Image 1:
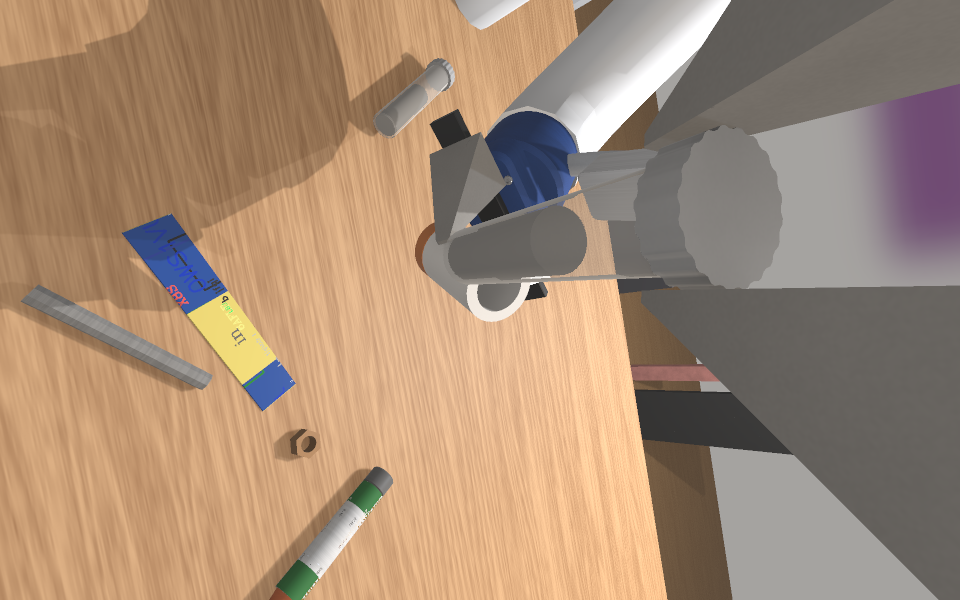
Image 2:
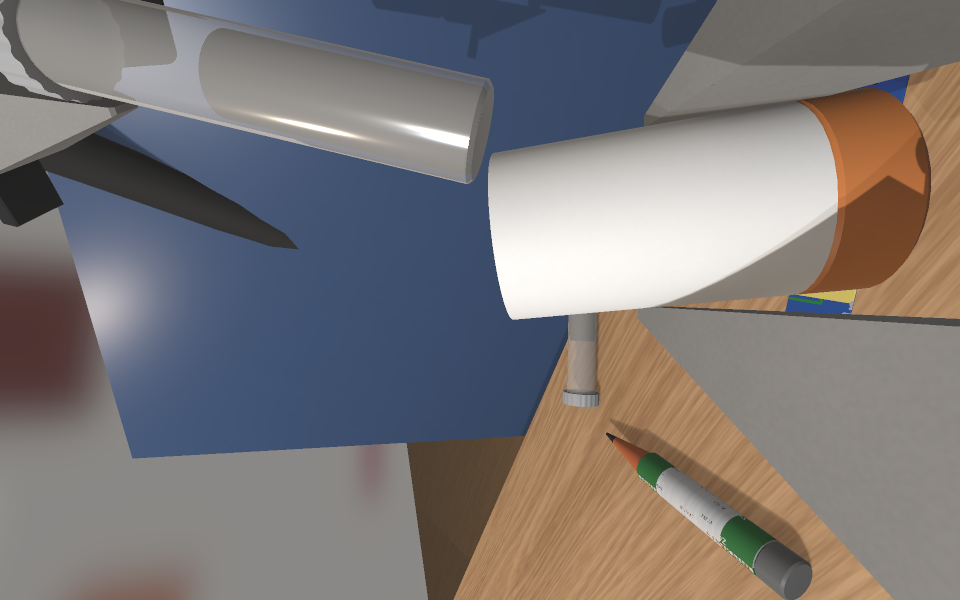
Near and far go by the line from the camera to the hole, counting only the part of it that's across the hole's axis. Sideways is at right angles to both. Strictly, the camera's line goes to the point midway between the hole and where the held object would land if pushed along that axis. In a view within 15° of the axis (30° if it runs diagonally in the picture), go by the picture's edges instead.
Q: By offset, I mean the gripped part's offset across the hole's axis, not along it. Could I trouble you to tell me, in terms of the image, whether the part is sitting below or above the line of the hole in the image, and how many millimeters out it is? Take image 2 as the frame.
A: Above, 21.4 mm

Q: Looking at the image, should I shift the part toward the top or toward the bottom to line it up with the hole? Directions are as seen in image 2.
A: Shift it toward the bottom of the image.

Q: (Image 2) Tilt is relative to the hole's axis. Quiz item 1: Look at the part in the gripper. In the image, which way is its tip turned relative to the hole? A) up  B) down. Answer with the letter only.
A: B

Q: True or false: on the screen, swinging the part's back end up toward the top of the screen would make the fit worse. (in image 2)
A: True

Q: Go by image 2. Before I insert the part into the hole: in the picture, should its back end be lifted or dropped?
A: Dropped

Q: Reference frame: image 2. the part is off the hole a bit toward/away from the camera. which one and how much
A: away, 13.4 mm

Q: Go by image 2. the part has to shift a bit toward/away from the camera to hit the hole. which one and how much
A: toward, 13.4 mm

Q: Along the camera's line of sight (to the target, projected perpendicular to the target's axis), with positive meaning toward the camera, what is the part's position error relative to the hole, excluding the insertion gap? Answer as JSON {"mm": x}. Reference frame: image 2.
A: {"mm": -13.4}

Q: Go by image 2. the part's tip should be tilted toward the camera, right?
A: yes

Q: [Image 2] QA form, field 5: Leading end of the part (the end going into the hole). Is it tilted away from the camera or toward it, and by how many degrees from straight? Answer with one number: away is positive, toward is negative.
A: 3°
